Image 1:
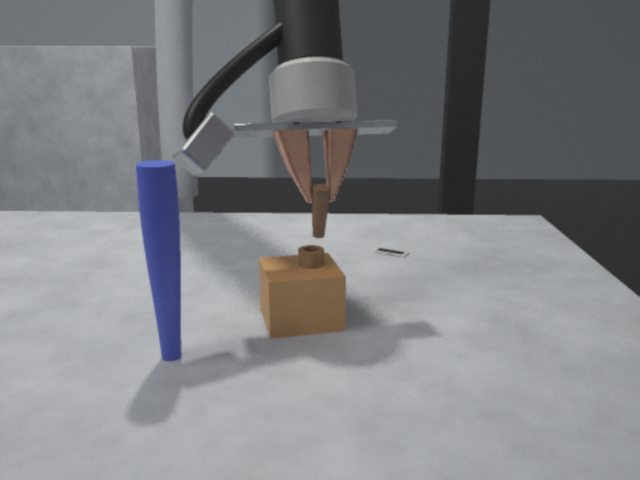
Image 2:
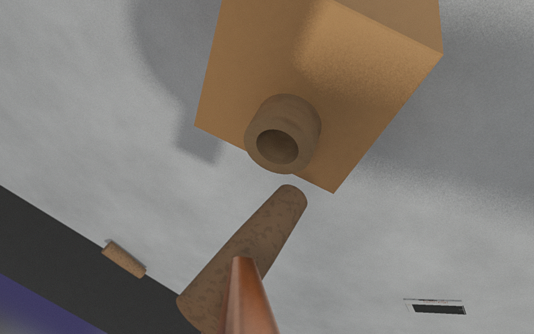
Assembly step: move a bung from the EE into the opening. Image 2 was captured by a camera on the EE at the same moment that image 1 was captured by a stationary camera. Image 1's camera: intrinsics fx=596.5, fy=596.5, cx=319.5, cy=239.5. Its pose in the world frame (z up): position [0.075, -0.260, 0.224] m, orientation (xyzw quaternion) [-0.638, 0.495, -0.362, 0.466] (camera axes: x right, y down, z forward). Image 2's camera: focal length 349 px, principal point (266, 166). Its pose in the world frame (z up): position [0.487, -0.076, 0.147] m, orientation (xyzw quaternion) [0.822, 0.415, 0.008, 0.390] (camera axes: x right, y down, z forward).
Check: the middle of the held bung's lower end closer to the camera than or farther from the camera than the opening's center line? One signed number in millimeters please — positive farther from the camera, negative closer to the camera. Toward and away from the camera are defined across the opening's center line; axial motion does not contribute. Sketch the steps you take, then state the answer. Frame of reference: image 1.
Image 1: tip at (318, 235), opening at (311, 249)
Image 2: tip at (292, 198), opening at (277, 147)
Let g be the gap along the axis, d the offset away from image 1's camera, and s the offset to the right in image 1
s ≈ 6.1 mm
In image 1 it looks 11.4 mm out along the axis: 0.95 g + 0.32 d = 11.4
In image 2 it looks 10.7 mm across the axis (right is positive): 0.97 d - 0.23 s = 10.7
Solving: g = 7.8 mm, d = 12.5 mm
=> 12.5
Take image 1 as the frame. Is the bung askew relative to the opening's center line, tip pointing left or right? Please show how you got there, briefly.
Tip at (318, 235)
30 mm back along its center line: (320, 203)
If it were straight, that would be at (318, 200)
The difference has a component of 1.9 px right
At about 1.23 px/mm, that's 1.9 / 1.23 = 1.5 mm
Its rear end leans asin(1.5 / 30) = 3° that way, so its tip points left
=> left
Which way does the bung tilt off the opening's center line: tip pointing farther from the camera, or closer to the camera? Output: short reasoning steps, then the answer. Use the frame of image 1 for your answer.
If it were straight, the bung would be seen about 73° from end-on
It's seen about 60° from end-on
Its rear end leans 73 - 60 = 13° closer to the camera, so its tip points farther from the camera
=> farther
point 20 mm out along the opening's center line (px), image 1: (311, 225)
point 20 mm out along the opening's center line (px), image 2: (254, 194)
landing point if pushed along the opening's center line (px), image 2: (298, 180)
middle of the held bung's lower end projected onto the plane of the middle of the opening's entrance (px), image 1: (318, 244)
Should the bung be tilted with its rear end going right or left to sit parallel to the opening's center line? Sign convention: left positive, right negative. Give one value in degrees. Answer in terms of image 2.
-13
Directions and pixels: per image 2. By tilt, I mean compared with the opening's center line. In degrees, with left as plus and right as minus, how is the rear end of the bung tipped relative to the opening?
+13°
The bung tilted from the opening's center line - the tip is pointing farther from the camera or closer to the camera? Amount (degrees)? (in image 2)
farther, 1°
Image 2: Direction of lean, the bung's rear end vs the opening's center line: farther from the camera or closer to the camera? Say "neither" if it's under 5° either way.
neither
